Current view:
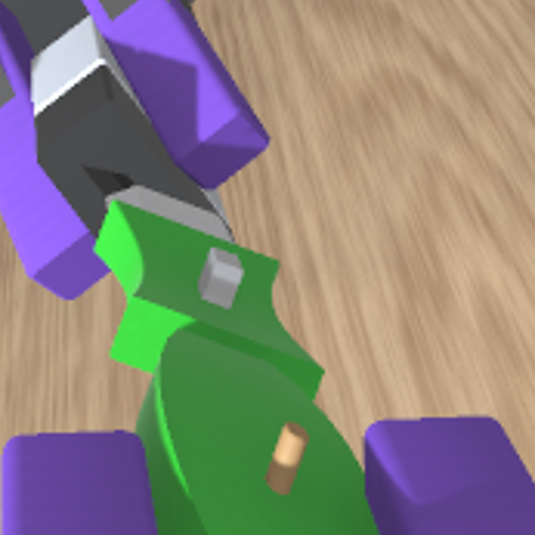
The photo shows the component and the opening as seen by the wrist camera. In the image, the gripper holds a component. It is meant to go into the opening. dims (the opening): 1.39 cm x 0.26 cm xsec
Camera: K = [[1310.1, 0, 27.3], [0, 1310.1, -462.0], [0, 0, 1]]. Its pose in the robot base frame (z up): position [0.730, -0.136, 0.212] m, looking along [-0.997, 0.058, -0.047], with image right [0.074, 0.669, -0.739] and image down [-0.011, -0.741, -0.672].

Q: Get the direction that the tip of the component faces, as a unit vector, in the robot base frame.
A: [-1.00, 0.02, -0.05]
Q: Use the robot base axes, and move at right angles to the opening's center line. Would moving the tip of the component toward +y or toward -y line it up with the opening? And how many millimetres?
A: 4 mm -y
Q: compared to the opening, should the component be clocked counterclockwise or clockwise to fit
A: clockwise
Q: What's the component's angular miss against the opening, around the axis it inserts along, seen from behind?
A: 32 degrees counterclockwise
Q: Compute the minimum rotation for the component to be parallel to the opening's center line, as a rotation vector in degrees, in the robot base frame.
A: [0, 0, 0]
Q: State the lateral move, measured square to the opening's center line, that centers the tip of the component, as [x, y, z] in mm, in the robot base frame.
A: [0.0, -4.5, -1.5]
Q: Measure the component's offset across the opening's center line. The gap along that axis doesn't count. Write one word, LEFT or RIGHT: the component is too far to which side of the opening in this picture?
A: RIGHT
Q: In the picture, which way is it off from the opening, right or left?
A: right
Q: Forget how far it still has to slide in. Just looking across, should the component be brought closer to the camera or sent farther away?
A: farther away
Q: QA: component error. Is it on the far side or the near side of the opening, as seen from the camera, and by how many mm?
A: Near side, 4 mm
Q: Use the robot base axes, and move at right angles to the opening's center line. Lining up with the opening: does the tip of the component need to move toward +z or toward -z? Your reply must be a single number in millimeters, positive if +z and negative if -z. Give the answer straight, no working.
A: -2
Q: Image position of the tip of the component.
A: (174, 209)
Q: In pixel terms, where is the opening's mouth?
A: (142, 220)
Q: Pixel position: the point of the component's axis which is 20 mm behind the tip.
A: (214, 353)
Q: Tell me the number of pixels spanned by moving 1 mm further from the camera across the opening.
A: 11.4
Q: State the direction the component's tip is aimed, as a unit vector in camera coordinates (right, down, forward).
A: [-0.02, 0.02, 1.00]
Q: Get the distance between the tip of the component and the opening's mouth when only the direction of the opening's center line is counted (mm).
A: 7
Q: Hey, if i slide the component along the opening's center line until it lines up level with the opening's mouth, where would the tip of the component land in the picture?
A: (163, 170)
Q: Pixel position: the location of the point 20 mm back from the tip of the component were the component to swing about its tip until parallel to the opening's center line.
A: (213, 352)
